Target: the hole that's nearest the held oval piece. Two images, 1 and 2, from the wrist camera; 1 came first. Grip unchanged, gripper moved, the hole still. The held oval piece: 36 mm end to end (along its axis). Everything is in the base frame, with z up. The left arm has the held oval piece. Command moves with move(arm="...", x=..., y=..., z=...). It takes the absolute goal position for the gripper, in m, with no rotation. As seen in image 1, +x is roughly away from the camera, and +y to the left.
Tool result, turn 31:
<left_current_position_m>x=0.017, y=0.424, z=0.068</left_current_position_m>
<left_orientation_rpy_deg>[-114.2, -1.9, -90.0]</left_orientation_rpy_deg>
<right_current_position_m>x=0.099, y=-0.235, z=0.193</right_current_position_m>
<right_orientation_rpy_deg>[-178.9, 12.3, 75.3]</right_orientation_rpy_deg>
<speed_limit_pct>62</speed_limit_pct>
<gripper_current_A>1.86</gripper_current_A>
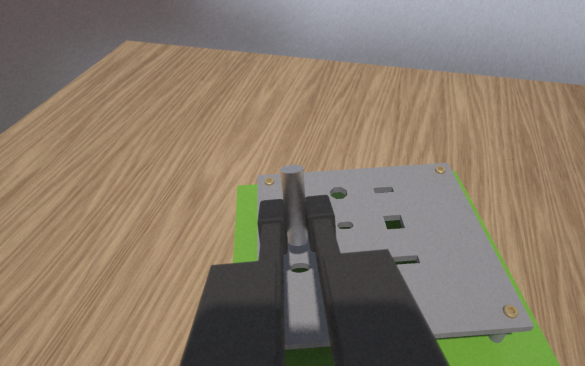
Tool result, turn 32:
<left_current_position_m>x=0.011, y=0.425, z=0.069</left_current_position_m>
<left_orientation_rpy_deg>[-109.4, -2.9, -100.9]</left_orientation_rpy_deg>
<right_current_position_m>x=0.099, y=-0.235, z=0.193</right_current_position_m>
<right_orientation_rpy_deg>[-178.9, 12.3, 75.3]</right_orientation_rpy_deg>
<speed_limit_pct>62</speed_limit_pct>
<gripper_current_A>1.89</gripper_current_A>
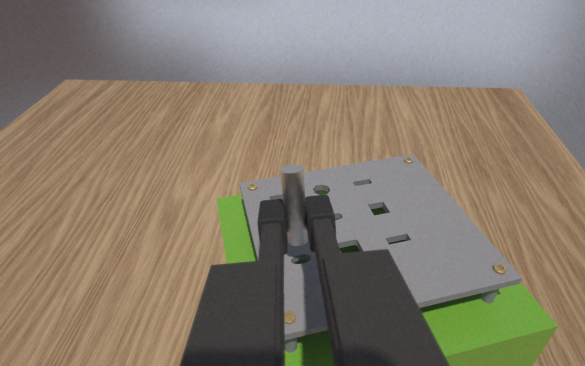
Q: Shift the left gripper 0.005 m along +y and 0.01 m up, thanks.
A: move(arm="left", x=0.011, y=0.430, z=0.079)
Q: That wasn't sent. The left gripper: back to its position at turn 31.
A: move(arm="left", x=0.017, y=0.424, z=0.068)
